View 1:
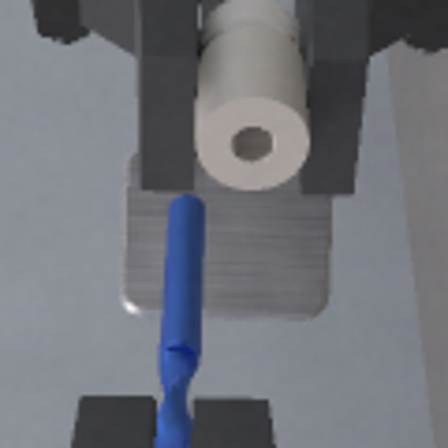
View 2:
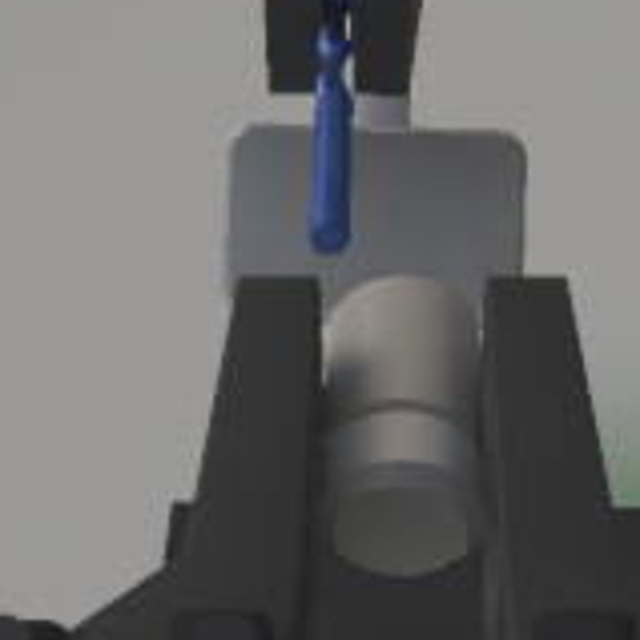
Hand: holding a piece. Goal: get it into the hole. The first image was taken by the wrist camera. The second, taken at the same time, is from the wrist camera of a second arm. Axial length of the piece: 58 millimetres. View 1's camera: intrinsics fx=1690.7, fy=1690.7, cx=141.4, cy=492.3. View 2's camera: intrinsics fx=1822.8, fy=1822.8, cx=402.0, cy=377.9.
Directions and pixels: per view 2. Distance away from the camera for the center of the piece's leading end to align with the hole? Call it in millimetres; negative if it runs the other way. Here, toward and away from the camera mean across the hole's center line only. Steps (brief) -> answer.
Leading end at (328, 241), hole at (404, 334)
Gap along the axis ≈ 20.2 mm
Pushed straight in, it lands at (318, 379)
Its miss has a component of 49.0 px further from the camera
Scale that way ≈ 7.92 px/mm
Offset = 49.0 / 7.92 = 6.2 mm
Final answer: -6.2
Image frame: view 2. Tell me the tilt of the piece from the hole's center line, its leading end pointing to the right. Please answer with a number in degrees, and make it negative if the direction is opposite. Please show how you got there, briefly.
Leading end at (328, 241)
30 mm back along its center line: (335, 83)
If it were straight, that would be at (340, 72)
The difference has a component of 4.6 px to the left
At about 8.82 px/mm, that's 4.6 / 8.82 = 0.5 mm
Its rear end leans asin(0.5 / 30) = 1° that way, so its leading end points to the right
Final answer: 1
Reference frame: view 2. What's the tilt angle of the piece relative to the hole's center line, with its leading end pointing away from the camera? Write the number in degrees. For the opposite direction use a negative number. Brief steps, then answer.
Leading end at (328, 241)
30 mm back along its center line: (335, 83)
If it were straight, that would be at (340, 72)
The difference has a component of 10.5 px further from the camera
At about 7.36 px/mm, that's 10.5 / 7.36 = 1.4 mm
Its rear end leans asin(1.4 / 30) = 3° that way, so its leading end points nearer to the camera
Final answer: -3
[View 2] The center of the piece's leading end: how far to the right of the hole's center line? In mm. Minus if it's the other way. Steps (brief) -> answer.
Leading end at (328, 241), hole at (404, 334)
Gap along the axis ≈ 20.2 mm
Pushed straight in, it lands at (318, 379)
Its miss has a component of 83.8 px to the left
Scale that way ≈ 10.85 px/mm
Offset = 83.8 / 10.85 = 7.7 mm
Final answer: -7.7
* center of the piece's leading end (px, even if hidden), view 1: (187, 208)
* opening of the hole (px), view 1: (252, 144)
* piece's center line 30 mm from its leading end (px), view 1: (178, 383)
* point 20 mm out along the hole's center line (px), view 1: (255, 248)
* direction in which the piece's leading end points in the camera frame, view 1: [0.05, -0.71, 0.71]
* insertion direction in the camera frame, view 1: [0.03, -0.74, 0.67]
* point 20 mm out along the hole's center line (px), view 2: (407, 198)
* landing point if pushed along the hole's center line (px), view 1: (188, 104)
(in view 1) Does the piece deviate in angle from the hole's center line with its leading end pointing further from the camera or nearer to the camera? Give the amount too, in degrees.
further, 3°
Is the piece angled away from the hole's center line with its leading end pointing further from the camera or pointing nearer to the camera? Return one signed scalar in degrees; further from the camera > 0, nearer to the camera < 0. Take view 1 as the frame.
3
